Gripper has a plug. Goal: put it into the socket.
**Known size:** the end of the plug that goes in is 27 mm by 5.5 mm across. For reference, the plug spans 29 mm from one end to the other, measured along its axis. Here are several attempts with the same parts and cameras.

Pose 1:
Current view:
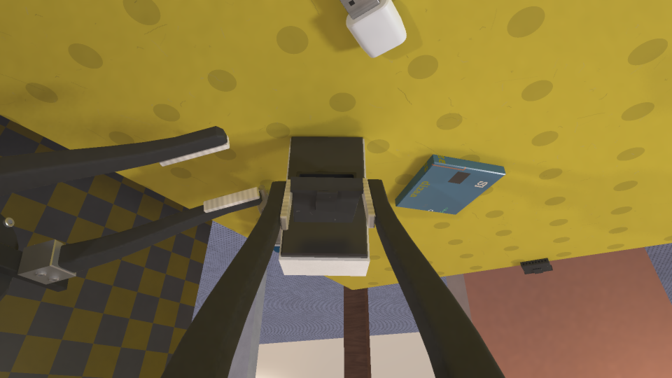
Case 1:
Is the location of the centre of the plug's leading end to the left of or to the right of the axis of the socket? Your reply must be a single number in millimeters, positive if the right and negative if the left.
-2
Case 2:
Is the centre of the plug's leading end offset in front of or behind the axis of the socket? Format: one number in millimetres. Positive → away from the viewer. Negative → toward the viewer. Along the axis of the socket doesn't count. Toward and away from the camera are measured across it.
-23
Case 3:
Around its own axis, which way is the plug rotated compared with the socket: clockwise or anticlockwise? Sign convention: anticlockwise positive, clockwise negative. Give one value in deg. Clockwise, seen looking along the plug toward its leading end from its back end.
2
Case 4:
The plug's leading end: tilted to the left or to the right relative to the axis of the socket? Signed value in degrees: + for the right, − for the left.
-4
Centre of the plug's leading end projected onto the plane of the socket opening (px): [323, 220]

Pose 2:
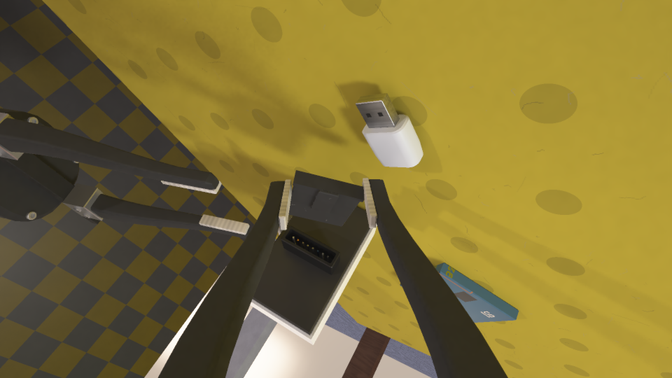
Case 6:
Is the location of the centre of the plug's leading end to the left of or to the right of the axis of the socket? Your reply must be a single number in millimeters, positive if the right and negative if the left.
4
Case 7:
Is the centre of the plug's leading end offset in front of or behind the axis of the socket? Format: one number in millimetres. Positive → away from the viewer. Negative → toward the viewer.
5
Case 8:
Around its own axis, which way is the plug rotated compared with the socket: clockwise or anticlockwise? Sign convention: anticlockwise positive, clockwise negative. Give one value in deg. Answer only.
22
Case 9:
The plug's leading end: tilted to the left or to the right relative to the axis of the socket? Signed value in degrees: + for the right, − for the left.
-14
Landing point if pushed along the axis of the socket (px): [316, 235]

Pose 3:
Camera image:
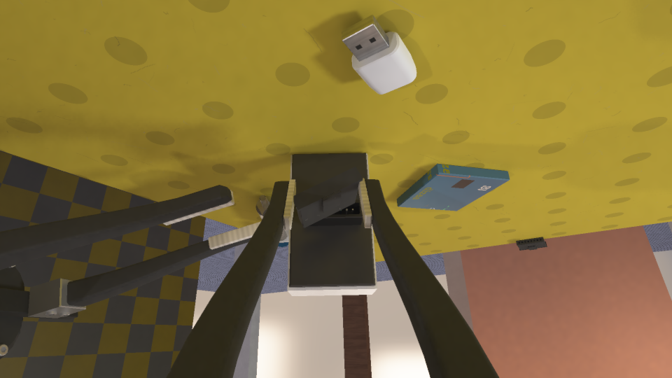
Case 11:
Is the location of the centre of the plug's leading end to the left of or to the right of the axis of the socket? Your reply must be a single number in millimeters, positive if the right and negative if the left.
-2
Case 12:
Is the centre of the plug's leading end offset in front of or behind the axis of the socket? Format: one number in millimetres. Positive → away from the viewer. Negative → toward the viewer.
-4
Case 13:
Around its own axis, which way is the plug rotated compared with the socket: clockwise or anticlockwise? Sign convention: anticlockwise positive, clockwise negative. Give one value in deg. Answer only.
26
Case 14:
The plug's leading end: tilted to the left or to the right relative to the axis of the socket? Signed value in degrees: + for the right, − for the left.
-1
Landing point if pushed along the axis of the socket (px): [327, 216]
